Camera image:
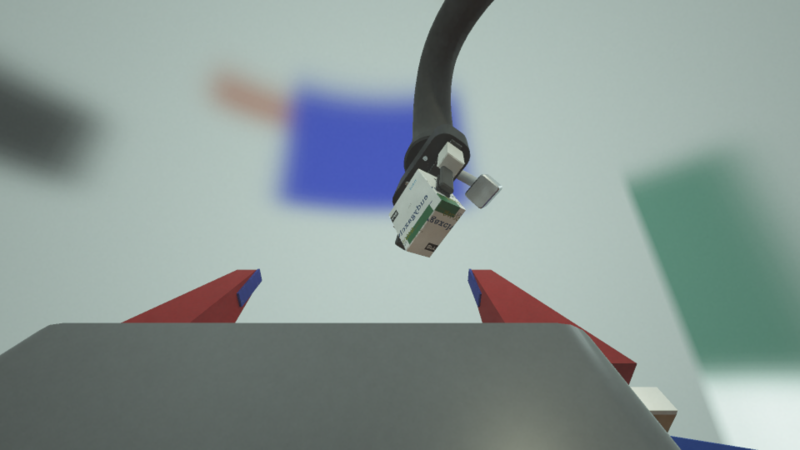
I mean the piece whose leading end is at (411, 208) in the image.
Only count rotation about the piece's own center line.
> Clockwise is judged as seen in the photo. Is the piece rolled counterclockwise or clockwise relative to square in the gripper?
Counterclockwise
